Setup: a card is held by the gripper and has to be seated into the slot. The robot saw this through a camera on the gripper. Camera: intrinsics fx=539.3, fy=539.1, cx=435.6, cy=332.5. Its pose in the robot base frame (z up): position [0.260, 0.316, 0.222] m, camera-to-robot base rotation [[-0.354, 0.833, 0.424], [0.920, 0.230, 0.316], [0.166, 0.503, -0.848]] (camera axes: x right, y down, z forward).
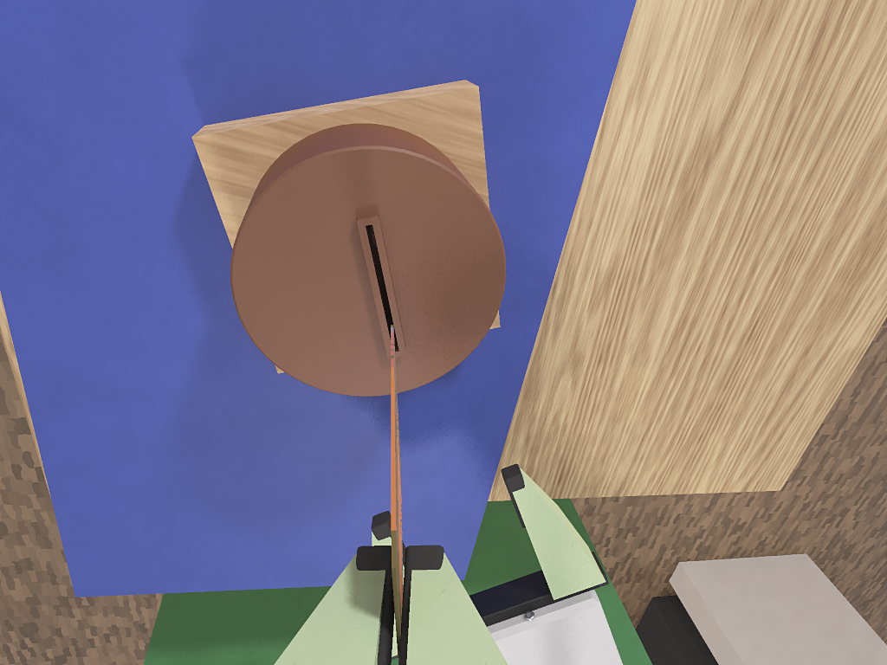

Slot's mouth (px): (383,292)
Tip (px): (395,394)
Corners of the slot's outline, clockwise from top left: (365,225), (372,224), (399,351), (393,352)
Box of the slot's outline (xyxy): [365, 224, 399, 352]
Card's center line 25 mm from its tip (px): (396,445)
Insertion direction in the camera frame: [-0.17, -0.50, 0.85]
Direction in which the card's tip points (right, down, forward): [-0.07, -0.50, 0.86]
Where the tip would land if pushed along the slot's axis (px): (384,330)
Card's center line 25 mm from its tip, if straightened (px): (404,445)

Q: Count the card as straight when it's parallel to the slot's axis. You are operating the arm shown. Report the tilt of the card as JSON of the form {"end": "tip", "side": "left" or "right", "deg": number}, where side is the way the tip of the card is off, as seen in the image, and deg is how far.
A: {"end": "tip", "side": "right", "deg": 5}

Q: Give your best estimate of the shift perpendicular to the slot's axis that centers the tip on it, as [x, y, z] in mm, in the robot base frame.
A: [-16.0, -5.9, 0.0]

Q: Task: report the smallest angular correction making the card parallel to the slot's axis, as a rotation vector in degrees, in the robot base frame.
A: [-5, -2, 0]

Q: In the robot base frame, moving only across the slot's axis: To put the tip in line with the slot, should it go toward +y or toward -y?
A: -y

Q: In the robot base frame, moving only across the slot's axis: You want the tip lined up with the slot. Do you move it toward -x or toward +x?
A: -x

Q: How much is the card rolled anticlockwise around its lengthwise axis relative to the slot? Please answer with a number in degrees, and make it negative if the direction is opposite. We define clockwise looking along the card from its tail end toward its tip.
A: -8

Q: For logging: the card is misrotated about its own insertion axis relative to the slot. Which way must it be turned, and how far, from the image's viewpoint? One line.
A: counterclockwise 8 degrees

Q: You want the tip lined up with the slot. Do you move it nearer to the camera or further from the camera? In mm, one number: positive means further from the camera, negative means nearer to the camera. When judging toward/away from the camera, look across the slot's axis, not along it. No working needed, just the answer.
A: -16.9

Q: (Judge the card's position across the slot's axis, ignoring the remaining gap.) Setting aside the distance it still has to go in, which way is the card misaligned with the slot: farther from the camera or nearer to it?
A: Farther

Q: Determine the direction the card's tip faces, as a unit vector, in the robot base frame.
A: [-0.03, 0.09, -1.00]
